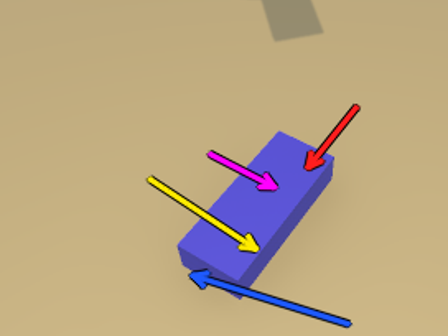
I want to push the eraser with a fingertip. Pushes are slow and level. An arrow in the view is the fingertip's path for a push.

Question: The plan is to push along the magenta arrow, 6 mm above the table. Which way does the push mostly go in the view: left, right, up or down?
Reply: right

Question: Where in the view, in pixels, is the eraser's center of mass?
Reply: [261, 209]

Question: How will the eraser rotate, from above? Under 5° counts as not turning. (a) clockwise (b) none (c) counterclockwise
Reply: a
